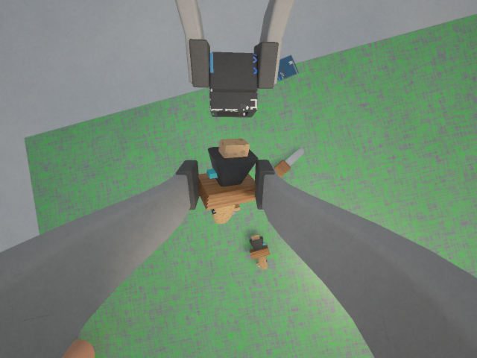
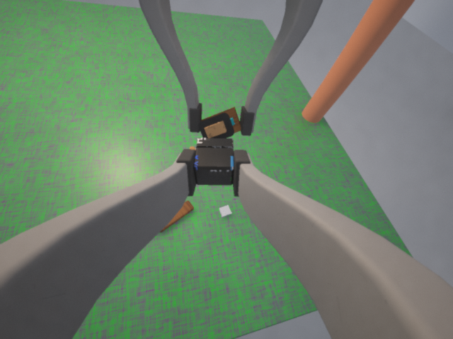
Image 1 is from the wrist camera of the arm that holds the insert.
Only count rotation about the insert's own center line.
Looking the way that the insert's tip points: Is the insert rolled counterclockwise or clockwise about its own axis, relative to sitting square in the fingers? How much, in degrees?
clockwise, 25 degrees
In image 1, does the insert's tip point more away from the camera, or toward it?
toward
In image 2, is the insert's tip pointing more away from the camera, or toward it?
toward
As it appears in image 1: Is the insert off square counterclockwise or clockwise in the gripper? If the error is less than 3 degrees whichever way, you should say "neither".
counterclockwise
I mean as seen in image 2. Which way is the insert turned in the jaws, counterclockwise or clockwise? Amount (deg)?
counterclockwise, 25 degrees
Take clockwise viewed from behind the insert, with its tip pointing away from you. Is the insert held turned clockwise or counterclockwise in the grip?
clockwise
